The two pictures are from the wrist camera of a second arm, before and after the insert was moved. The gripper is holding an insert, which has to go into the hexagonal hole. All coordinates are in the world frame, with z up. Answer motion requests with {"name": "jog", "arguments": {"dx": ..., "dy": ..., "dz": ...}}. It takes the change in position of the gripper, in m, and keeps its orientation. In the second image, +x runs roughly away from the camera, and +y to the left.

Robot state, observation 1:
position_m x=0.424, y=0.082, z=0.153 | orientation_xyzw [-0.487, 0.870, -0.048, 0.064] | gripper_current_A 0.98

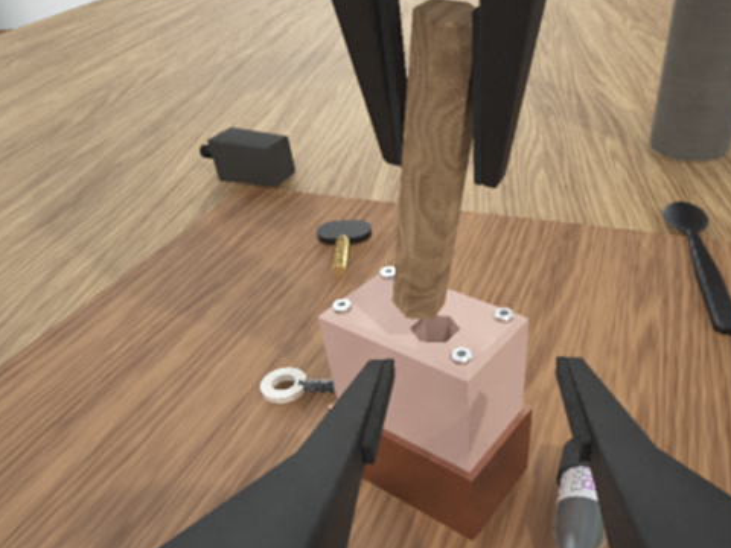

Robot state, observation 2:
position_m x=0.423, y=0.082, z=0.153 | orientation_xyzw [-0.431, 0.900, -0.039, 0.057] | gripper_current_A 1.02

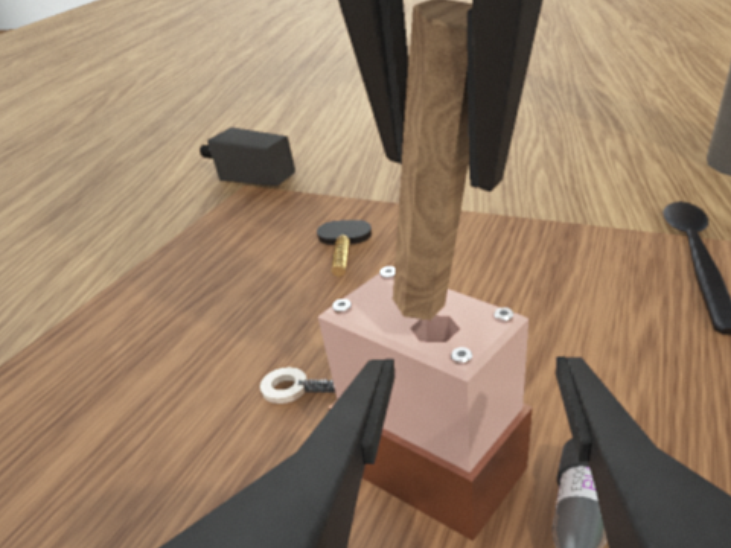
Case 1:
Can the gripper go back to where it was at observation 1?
{"name": "jog", "arguments": {"dx": 0.001, "dy": 0.000, "dz": 0.000}}
